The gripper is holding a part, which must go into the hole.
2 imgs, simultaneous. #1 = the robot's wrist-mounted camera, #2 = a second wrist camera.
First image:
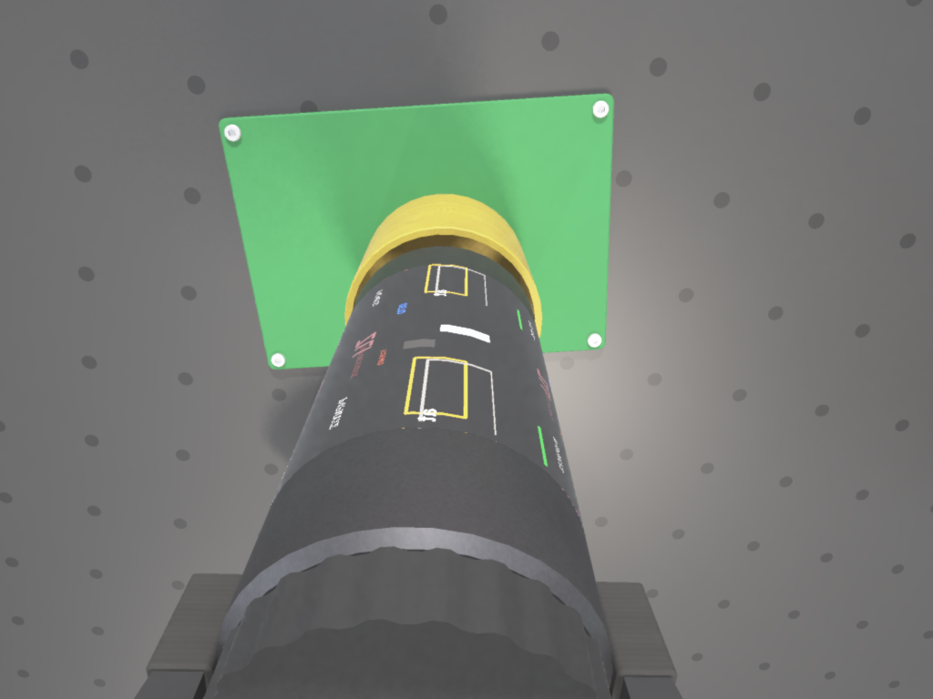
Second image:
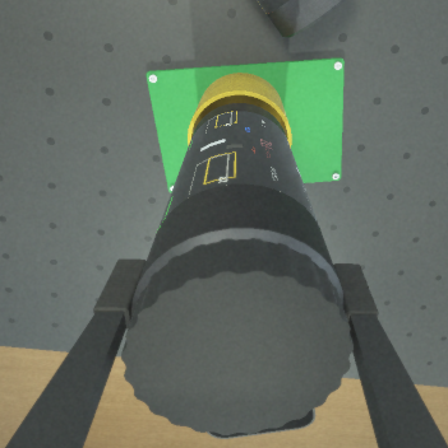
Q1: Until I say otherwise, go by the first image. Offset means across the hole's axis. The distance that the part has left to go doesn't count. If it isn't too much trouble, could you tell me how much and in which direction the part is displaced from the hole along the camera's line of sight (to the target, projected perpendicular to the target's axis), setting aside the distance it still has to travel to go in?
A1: 1 mm toward the camera
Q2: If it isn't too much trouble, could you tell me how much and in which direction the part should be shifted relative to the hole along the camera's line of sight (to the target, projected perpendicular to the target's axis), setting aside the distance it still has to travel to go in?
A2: 1 mm away from the camera
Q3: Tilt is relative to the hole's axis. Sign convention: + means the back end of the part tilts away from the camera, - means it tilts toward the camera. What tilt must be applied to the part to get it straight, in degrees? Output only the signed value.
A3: -2
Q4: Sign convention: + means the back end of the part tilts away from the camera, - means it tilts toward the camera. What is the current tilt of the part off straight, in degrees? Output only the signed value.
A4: +2
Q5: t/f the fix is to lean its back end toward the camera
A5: true
